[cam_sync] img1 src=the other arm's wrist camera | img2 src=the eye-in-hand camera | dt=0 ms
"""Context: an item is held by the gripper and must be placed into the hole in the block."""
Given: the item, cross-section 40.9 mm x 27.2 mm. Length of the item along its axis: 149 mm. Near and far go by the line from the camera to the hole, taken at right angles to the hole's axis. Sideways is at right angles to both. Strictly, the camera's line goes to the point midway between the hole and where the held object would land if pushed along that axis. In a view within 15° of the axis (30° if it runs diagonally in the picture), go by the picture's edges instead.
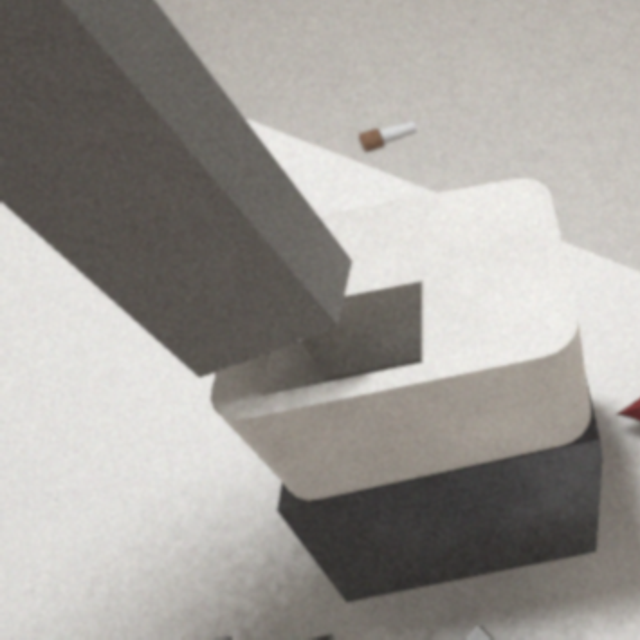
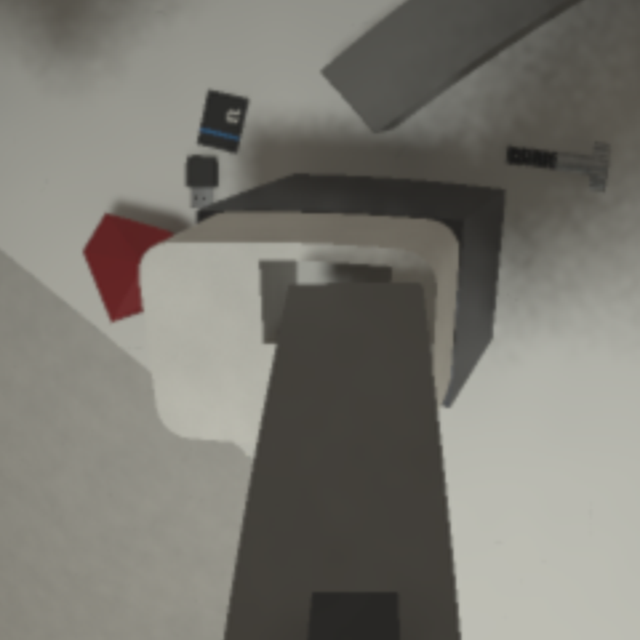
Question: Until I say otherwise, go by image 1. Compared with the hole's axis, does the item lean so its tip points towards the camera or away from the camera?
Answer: towards

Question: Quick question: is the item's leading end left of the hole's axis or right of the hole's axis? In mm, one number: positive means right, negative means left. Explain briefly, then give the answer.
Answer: Tip at (282, 319), hole at (347, 334)
Gap along the axis ≈ 12.5 mm
Pushed straight in, it lands at (299, 344)
Its miss has a component of 46.4 px left
Scale that way ≈ 3.7 px/mm
Offset = 46.4 / 3.7 = 12.5 mm
Answer: -12.5
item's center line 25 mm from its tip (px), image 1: (225, 256)
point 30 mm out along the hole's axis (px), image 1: (310, 267)
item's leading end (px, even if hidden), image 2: (356, 319)
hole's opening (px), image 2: (324, 305)
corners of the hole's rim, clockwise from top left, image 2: (258, 259), (391, 266), (389, 353), (263, 343)
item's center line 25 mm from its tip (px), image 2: (354, 357)
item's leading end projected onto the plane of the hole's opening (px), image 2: (365, 307)

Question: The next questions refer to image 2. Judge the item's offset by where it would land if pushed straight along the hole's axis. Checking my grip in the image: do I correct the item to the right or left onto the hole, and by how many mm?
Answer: Left, 14.1 mm
